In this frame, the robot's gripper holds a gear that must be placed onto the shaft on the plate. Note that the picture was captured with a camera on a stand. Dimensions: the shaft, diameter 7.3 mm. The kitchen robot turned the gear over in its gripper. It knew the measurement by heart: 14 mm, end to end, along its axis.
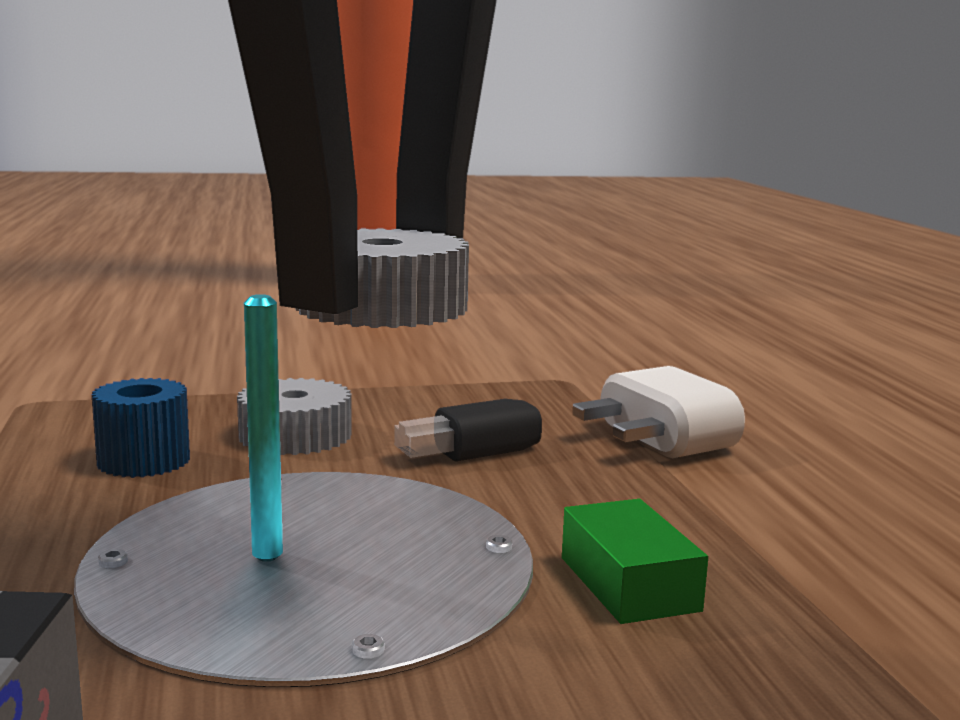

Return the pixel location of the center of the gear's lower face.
(382, 307)

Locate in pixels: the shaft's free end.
(260, 296)

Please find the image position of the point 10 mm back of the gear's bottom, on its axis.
(382, 260)

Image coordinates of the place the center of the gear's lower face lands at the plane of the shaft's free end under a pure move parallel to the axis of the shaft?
(382, 313)

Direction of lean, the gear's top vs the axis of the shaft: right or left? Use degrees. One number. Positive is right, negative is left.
0.0

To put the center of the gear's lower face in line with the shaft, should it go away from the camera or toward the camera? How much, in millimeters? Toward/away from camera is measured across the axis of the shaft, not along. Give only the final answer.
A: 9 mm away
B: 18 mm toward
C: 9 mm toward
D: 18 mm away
D
